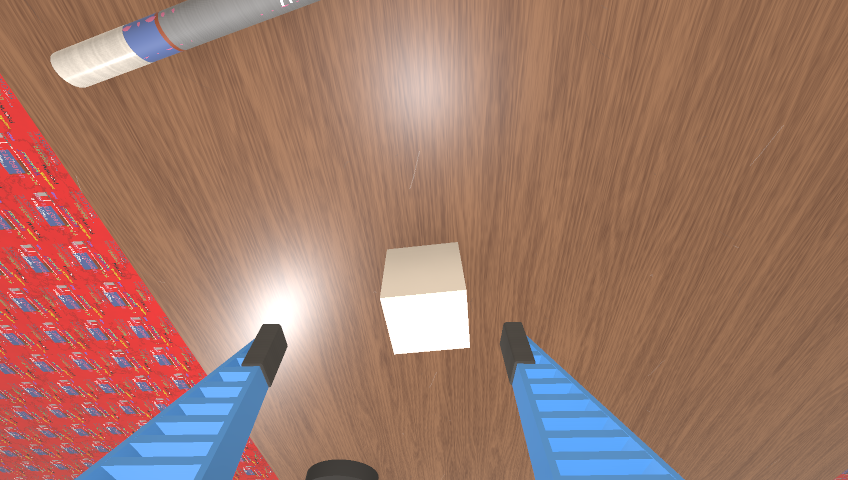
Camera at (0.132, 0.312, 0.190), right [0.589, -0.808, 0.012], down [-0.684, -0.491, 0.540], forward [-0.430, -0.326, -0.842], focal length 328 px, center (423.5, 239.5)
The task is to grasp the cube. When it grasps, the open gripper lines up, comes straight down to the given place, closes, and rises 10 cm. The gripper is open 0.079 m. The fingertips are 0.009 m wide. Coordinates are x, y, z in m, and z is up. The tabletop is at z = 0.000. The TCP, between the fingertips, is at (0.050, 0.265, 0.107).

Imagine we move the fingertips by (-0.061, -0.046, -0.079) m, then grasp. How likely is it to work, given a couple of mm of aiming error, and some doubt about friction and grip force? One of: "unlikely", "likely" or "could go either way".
could go either way

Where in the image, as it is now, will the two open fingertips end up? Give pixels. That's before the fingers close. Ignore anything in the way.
(350, 320) and (464, 319)

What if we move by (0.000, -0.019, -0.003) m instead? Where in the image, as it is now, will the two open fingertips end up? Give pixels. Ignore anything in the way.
(334, 349) and (535, 347)
